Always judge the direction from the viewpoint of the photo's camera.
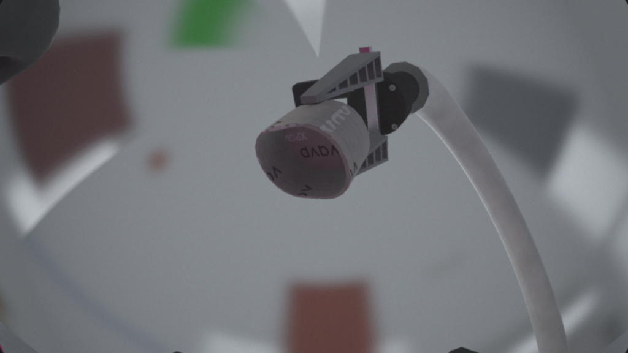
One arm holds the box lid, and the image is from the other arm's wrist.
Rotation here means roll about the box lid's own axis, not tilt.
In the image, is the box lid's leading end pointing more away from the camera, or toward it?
toward
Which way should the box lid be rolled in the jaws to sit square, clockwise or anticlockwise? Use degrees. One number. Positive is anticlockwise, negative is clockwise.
-9
